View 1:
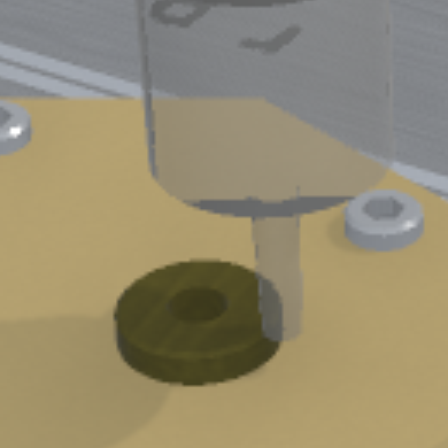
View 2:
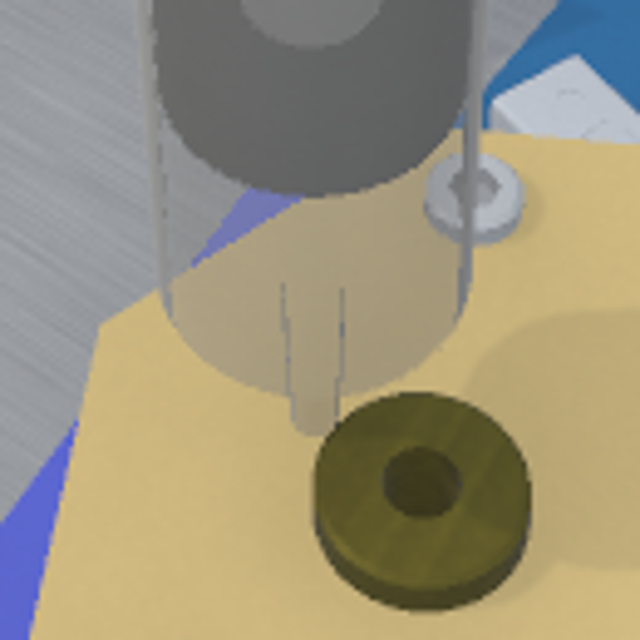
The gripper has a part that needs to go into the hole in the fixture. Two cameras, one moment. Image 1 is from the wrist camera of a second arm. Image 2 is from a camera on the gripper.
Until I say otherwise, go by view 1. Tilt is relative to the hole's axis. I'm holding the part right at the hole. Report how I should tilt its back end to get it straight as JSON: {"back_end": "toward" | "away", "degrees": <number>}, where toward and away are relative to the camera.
{"back_end": "toward", "degrees": 2}
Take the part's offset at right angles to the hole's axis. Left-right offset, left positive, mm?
-6.4 mm
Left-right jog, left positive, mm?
6.4 mm
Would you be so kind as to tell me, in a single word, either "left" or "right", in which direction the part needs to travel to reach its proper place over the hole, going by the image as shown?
left
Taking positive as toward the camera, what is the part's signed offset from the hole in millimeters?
+4.4 mm
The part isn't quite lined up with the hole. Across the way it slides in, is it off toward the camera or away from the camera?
toward
